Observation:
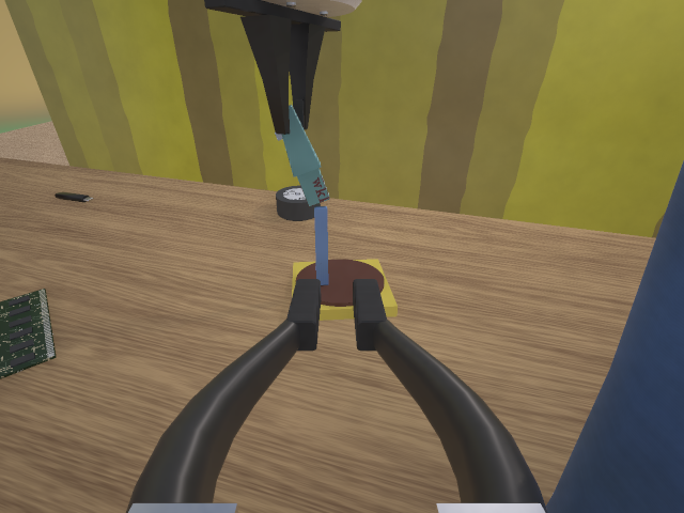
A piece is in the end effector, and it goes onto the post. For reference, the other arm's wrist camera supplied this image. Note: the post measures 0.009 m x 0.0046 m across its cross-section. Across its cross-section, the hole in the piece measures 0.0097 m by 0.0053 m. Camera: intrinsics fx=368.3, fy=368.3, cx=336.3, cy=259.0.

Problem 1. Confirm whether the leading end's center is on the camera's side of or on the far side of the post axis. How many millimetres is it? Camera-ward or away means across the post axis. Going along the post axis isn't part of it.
Unclear from this view: somewhere between 3.0 mm to the camera's side and 8.0 mm to the far side. I'd look again from closer, or from another side.
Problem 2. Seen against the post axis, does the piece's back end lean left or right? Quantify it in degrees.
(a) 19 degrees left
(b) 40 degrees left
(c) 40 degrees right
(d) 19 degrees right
a
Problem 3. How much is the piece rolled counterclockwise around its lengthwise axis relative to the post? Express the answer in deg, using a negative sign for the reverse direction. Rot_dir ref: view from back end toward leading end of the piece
-1
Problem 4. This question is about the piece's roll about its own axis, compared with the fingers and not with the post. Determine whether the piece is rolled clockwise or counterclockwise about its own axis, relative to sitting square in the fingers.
Counterclockwise
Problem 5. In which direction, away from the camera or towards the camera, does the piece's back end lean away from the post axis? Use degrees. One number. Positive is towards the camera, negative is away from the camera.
-2
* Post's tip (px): (320, 206)
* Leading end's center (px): (319, 201)
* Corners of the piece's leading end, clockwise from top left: (308, 202), (329, 195), (330, 199), (308, 207)
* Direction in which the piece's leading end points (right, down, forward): [0.33, 0.85, 0.42]
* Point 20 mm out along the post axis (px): (320, 177)
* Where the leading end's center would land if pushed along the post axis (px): (319, 205)
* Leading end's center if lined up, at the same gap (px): (320, 202)
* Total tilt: 19 degrees
